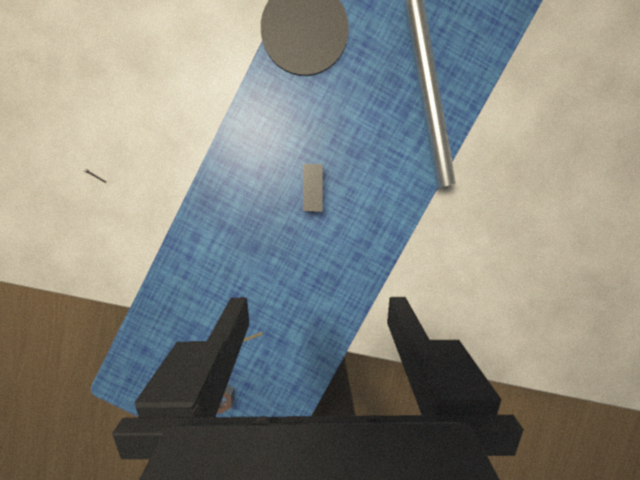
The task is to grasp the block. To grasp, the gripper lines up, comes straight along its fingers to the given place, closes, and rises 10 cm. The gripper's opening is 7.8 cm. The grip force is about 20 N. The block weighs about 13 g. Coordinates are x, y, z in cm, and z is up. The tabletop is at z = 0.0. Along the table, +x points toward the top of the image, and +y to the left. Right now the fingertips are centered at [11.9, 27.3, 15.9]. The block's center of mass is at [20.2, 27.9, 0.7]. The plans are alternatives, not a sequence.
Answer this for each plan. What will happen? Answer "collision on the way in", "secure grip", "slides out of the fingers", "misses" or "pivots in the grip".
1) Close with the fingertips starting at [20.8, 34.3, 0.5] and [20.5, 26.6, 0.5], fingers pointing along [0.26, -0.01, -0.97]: secure grip
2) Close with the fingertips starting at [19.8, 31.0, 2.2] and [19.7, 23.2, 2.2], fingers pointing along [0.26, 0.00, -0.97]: misses
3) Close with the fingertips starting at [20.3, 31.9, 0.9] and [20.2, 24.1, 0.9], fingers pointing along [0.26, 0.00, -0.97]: secure grip
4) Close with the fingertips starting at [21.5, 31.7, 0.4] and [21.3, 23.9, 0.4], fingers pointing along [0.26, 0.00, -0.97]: secure grip
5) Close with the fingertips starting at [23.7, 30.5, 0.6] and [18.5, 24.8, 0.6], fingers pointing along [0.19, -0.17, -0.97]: secure grip
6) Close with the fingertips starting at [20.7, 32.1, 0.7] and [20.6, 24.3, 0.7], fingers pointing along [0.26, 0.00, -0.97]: secure grip
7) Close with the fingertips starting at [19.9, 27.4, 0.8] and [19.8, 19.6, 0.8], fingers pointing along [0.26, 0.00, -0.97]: collision on the way in
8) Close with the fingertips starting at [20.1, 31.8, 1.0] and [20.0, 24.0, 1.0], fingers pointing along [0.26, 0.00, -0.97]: secure grip
